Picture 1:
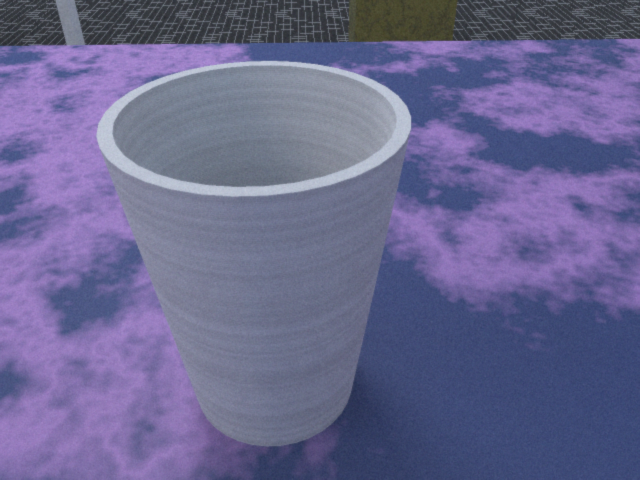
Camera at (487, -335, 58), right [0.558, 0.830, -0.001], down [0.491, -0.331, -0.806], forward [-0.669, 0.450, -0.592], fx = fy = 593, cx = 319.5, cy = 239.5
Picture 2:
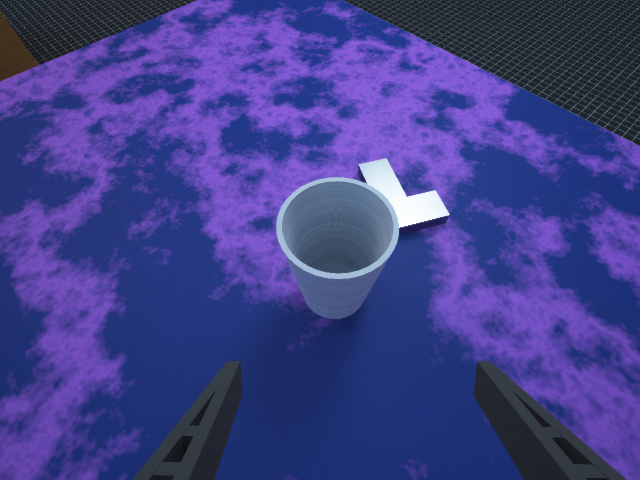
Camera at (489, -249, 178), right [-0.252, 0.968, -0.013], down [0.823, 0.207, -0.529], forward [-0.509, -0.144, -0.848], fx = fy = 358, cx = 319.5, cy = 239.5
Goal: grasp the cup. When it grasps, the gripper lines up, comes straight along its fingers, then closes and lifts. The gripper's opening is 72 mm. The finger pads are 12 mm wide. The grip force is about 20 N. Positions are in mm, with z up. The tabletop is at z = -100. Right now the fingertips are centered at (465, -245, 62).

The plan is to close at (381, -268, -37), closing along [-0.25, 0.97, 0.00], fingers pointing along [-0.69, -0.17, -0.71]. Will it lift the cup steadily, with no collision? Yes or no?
Yes
